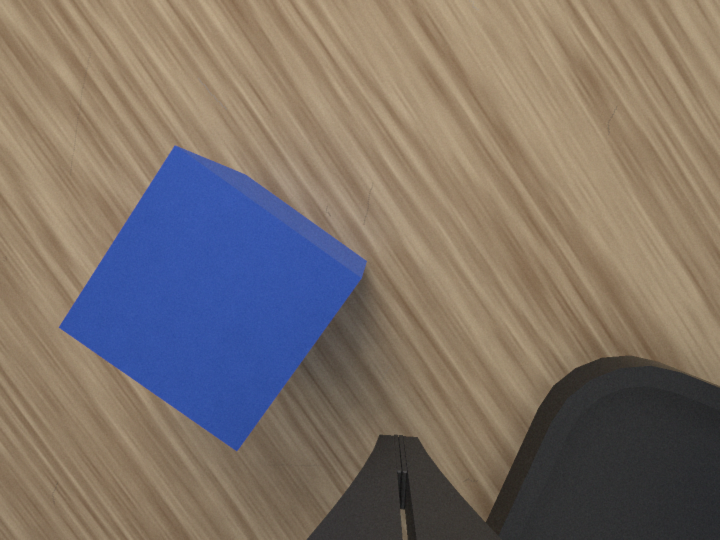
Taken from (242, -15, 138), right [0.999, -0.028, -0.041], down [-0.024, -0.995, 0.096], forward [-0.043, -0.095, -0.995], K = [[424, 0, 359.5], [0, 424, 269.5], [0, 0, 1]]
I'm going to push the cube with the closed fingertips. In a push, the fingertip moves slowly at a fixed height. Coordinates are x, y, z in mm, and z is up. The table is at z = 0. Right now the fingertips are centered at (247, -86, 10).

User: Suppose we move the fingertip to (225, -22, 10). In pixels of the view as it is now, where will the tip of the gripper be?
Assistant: (319, 251)

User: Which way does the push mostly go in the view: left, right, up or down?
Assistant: up

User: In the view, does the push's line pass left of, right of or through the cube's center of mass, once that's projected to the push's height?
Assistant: Right of it

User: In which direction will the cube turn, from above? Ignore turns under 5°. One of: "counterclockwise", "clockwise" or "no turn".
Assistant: counterclockwise

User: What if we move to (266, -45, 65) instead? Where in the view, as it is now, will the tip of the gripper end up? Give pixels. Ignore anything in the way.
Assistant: (511, 392)
